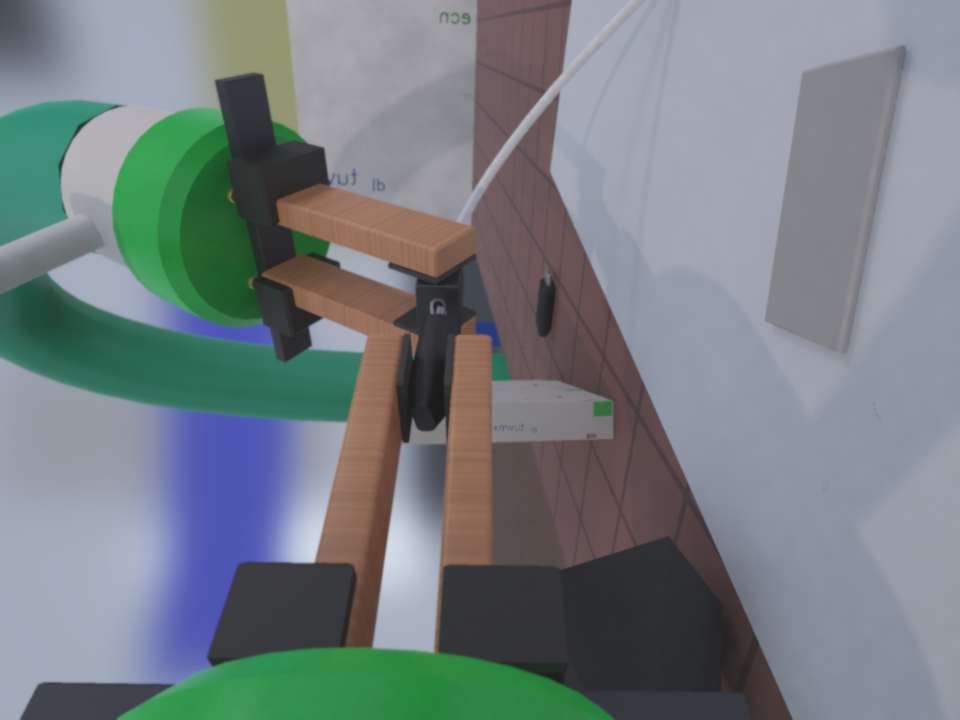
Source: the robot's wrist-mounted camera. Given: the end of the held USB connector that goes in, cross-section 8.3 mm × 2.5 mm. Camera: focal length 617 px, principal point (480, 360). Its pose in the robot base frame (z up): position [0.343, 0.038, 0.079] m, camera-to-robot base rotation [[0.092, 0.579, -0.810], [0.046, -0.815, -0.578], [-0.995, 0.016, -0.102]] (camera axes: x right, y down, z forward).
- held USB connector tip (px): (442, 317)
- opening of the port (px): (438, 313)
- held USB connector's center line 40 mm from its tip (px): (423, 419)
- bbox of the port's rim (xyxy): [433, 301, 443, 326]
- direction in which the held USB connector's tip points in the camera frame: [0.07, -0.67, 0.74]
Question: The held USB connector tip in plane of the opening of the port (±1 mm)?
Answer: no
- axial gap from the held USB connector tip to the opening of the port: 0.4 cm
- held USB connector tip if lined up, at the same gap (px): (437, 321)
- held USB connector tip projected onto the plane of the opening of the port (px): (443, 309)
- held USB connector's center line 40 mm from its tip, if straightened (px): (432, 404)
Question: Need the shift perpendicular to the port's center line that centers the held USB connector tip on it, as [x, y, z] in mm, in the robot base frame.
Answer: [-0.2, -1.5, 1.5]
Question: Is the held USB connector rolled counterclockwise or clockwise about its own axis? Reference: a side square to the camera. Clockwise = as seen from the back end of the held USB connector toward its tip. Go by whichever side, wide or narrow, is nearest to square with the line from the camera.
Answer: counterclockwise
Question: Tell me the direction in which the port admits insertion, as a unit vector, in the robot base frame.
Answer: [-0.99, 0.00, -0.10]
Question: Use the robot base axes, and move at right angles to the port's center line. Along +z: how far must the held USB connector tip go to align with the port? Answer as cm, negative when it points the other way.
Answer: 0.2
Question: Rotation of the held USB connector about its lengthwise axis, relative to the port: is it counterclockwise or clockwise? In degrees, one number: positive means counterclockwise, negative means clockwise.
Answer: 10
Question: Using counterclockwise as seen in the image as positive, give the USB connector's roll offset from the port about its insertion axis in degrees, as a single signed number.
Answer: 10
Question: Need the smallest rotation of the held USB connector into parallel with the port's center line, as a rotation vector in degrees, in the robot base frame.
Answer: [-1, 3, 7]
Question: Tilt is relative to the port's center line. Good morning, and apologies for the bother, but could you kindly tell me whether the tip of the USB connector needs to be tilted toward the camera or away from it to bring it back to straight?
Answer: Away
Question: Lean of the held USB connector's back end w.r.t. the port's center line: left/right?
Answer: left
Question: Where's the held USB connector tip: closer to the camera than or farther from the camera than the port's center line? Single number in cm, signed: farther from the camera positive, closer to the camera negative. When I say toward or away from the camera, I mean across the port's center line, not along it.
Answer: -0.2
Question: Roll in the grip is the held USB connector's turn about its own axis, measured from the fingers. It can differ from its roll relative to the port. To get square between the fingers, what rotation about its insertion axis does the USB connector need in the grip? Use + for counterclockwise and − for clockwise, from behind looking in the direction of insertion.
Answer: -10°
